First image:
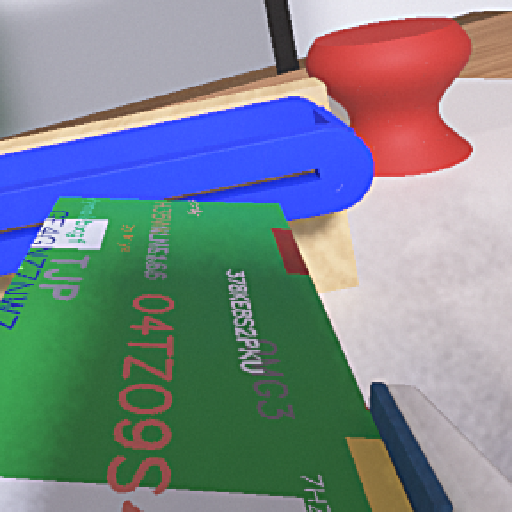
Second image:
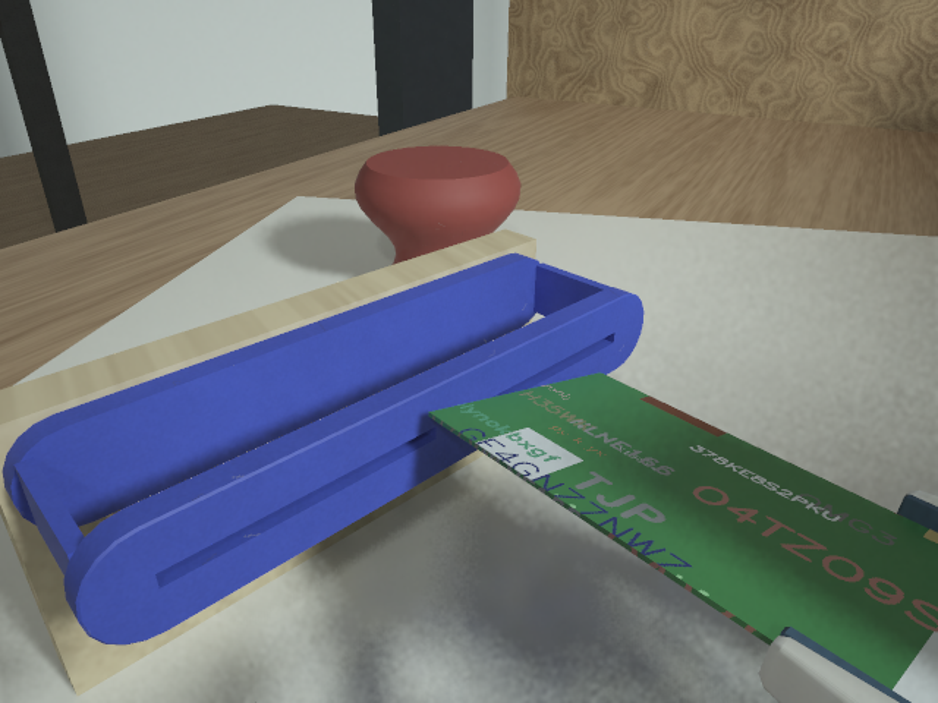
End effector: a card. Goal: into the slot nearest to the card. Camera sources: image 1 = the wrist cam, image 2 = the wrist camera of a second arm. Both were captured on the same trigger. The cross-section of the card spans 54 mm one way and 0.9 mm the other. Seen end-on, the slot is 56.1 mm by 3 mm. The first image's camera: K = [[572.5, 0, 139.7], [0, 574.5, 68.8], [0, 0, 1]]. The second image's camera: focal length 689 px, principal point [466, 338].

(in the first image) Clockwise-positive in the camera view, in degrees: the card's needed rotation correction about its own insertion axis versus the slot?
-12°
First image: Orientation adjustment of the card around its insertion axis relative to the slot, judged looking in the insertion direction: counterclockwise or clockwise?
counterclockwise
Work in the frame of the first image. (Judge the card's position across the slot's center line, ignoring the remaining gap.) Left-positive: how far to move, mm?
-10.2 mm
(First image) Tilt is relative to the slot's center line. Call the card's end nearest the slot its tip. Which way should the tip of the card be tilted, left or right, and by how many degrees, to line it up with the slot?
Left, 2 degrees
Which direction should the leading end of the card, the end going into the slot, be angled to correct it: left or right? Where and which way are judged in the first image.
left
